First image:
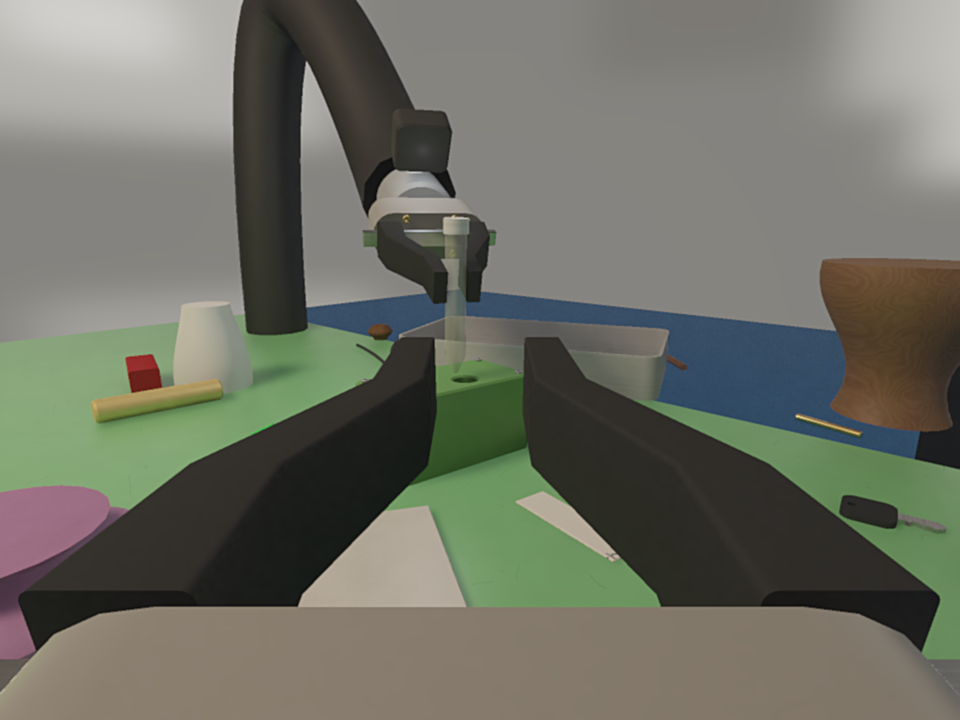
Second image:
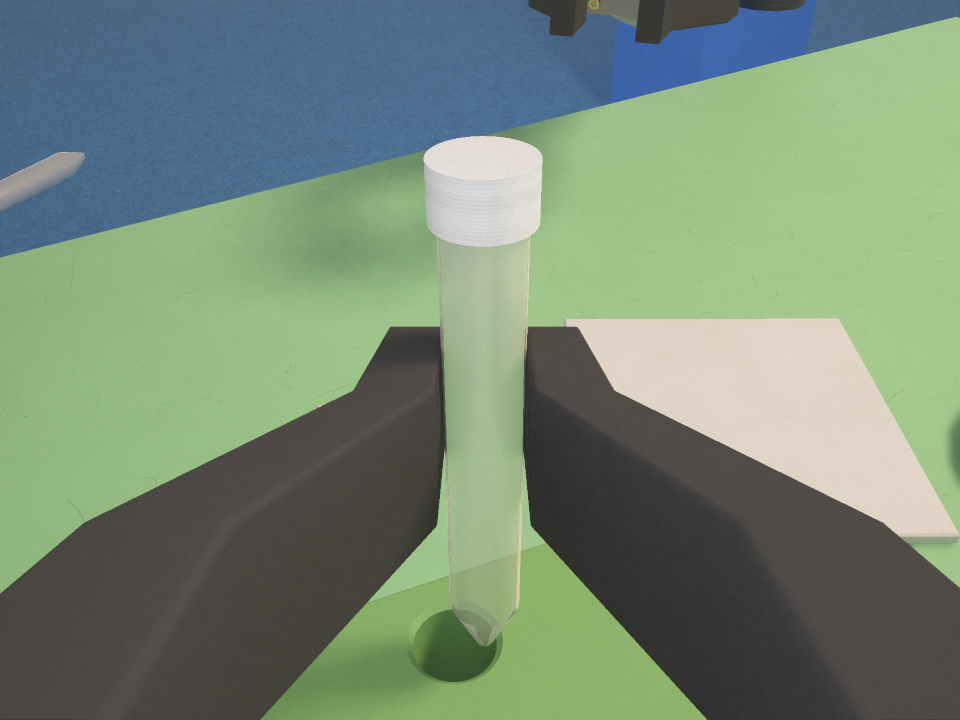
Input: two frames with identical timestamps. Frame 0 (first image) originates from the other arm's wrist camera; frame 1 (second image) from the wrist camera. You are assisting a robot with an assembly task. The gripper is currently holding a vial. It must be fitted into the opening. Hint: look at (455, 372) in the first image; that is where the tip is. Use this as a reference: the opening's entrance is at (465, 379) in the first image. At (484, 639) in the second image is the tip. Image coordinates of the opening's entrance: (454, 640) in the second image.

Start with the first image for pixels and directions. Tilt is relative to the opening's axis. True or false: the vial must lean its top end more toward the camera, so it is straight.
False
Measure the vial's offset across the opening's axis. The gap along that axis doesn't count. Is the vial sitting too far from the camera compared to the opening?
Yes
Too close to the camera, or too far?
Too far.
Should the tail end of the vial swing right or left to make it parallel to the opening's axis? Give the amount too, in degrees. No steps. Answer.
left, 1 deg
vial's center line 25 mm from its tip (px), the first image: (455, 332)
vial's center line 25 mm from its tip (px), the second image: (484, 541)
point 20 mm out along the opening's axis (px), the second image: (452, 572)
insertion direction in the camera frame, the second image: [0.00, 0.79, 0.62]
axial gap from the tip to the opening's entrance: 4.0 mm
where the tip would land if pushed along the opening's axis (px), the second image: (484, 652)
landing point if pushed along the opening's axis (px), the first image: (455, 378)
